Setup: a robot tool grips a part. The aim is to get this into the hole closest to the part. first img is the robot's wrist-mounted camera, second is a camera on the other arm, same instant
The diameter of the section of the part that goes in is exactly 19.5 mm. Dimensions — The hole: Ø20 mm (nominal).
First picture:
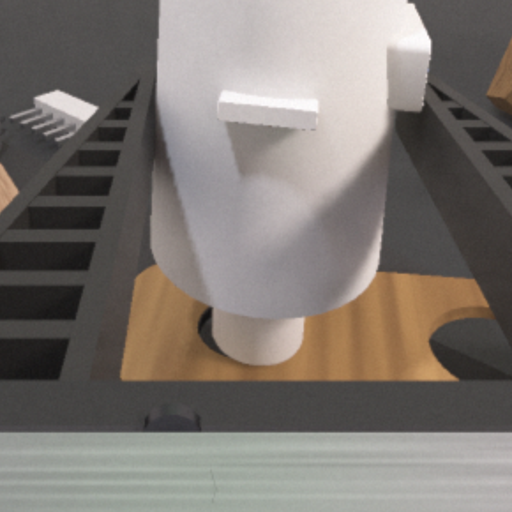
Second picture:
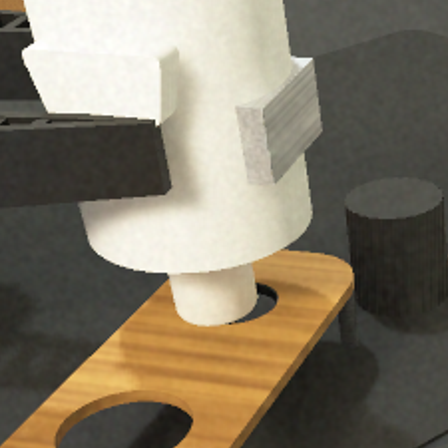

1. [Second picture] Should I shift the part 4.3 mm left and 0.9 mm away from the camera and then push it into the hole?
Not yet. That move goes the wrong way. Tilt the part's top 3 degrees away from the camera, pivoting on its tip. Shift the part 4.3 mm right and 0.9 mm away from the camera. Then slide it straight in.
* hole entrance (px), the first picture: (244,326)
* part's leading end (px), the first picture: (256,334)
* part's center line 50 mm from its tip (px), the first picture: (272,116)
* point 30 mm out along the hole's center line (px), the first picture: (245,201)
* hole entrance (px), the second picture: (235,302)
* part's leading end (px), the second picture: (217,304)
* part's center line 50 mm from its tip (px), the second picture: (177,108)
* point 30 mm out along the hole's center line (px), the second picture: (215,187)
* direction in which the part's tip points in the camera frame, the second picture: [0.05, 0.80, 0.59]
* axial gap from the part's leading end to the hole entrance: 0.6 mm
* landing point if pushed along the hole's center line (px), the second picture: (217,307)
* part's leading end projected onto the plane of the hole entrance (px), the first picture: (256,337)

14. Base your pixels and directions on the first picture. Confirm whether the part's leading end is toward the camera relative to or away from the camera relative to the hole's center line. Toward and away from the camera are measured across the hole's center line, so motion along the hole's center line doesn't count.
toward
